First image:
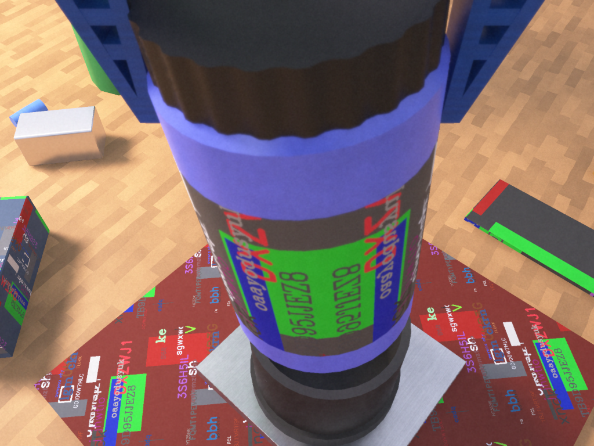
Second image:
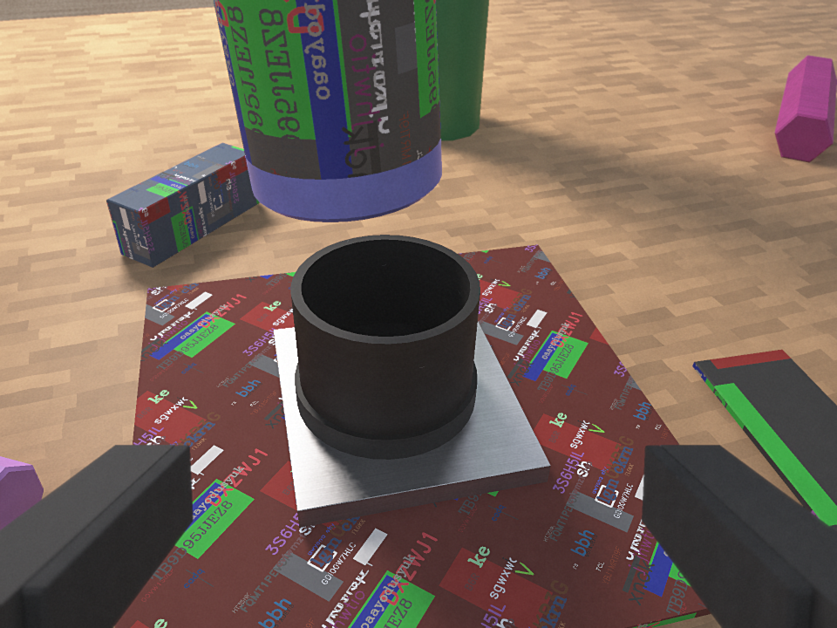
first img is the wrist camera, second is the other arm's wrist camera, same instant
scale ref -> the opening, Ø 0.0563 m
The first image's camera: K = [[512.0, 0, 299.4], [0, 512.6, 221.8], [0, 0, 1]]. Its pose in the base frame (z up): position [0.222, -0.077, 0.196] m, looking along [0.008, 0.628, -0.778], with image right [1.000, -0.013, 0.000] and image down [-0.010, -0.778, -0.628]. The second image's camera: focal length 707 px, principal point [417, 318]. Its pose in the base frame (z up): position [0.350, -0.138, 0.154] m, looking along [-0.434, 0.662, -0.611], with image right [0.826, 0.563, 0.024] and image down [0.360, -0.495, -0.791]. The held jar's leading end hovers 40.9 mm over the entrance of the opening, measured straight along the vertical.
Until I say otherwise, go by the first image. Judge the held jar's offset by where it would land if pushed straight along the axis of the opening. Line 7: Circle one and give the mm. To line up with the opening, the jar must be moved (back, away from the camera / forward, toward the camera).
Back, away from the camera, 13 mm
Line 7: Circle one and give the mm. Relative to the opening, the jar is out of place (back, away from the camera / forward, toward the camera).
Forward, toward the camera, 13 mm
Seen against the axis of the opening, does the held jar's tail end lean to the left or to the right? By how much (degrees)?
5° left
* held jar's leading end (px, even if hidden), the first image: [322, 290]
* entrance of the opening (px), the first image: [329, 318]
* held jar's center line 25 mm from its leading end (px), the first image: [317, 242]
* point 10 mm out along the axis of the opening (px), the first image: [330, 305]
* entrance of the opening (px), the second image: [386, 283]
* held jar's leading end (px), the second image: [348, 182]
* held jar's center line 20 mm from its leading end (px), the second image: [340, 114]
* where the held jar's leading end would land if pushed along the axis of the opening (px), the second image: [353, 296]
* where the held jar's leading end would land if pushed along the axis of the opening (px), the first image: [318, 348]
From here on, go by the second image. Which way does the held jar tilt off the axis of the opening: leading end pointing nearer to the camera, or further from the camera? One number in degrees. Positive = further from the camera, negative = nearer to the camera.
-3
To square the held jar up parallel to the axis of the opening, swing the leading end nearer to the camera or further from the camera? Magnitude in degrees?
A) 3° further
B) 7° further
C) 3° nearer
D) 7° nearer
A
